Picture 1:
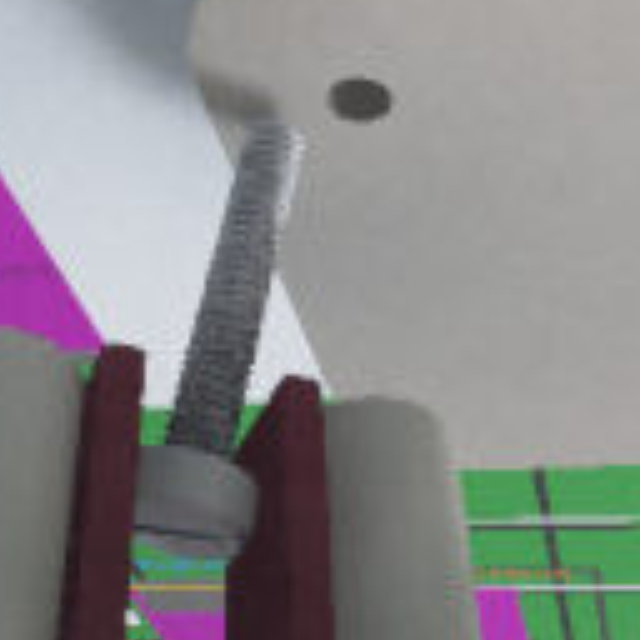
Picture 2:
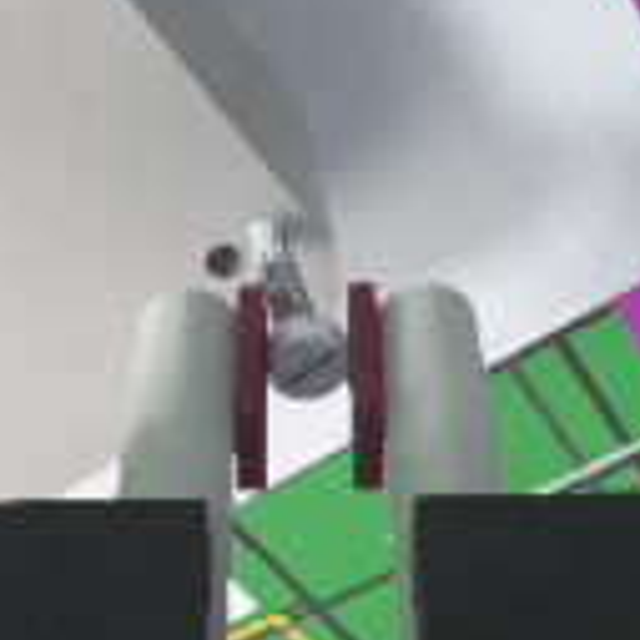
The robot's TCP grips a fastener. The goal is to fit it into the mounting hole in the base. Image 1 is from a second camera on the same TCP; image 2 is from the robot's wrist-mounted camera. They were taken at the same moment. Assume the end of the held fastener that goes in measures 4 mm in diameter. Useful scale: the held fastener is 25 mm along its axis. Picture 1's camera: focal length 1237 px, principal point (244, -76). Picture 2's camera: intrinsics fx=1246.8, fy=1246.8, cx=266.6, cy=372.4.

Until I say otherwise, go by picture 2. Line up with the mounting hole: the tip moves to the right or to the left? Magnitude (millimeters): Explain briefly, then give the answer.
Tip at (265, 235), mounting hole at (225, 262)
Gap along the axis ≈ 1.5 mm
Pushed straight in, it lands at (264, 227)
Its miss has a component of 41.7 px to the right
Scale that way ≈ 9.45 px/mm
Offset = 41.7 / 9.45 = 4.4 mm
So: 4.4 mm left
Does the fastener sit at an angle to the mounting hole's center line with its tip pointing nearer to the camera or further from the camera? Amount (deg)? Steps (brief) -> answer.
If it were straight, the fastener would be seen about 33° from end-on
It's seen about 29° from end-on
Its back end leans 33 - 29 = 4° nearer to the camera, so its tip points further from the camera
So: 4° further
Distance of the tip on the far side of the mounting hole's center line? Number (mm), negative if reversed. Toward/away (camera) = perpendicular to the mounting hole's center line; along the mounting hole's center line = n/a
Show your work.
Picture 2: tip at (265, 235), mounting hole at (225, 262)
Picture 1: tip at (275, 137), mounting hole at (359, 100)
Let g be the gap along the axis, d the offset away from picture 2's camera, and s the offset to the right in picture 2
s ≈ 4.4 mm
In picture 2 it looks -2.5 mm out along the axis: 0.56 g + 0.83 d - 0.02 s = -2.5
In picture 1 it looks 2.6 mm out along the axis: 0.75 g - 0.62 d - 0.22 s = 2.6
Solving: g = 1.5 mm, d = -3.9 mm
So: -3.9
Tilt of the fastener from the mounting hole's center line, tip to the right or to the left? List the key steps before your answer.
Tip at (265, 235)
20 mm back along its center line: (299, 335)
If it were straight, that would be at (277, 354)
The difference has a component of 23.6 px to the right
At about 10.97 px/mm, that's 23.6 / 10.97 = 2.2 mm
Its back end leans asin(2.2 / 20) = 6° that way, so its tip points to the left
So: Left
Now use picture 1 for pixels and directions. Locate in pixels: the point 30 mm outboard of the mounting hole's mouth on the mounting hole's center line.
(346, 587)
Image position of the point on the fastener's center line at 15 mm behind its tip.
(222, 346)
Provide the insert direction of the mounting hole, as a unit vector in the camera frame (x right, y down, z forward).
[0.09, -0.65, 0.75]
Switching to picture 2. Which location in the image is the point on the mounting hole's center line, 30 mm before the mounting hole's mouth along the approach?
(235, 452)
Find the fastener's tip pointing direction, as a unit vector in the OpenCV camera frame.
[-0.16, -0.55, 0.82]
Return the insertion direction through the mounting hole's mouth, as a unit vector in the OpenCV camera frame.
[-0.06, -0.63, 0.77]
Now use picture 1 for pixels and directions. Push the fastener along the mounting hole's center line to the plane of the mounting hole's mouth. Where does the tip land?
(276, 119)
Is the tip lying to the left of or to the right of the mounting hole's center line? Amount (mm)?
5.4 mm left
